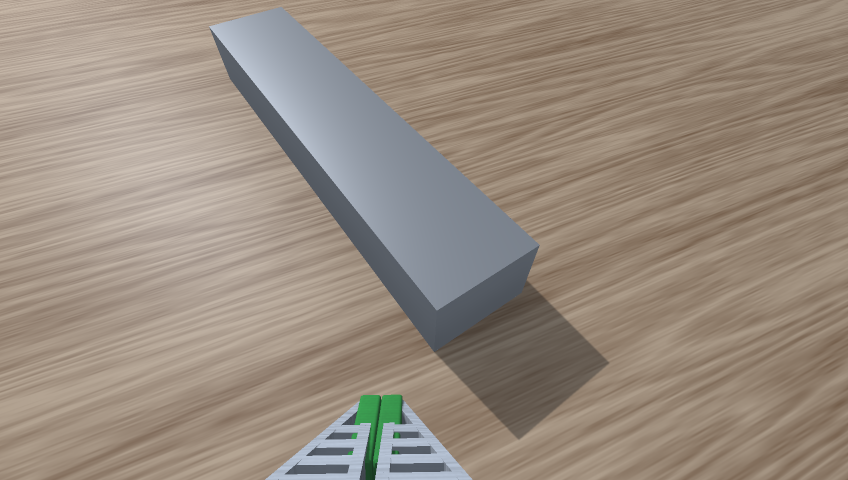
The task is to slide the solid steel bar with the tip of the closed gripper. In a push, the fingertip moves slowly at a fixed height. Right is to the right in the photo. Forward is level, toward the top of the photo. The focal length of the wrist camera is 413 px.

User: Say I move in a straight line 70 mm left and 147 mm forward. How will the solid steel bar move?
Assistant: It slides along with almost no turn.
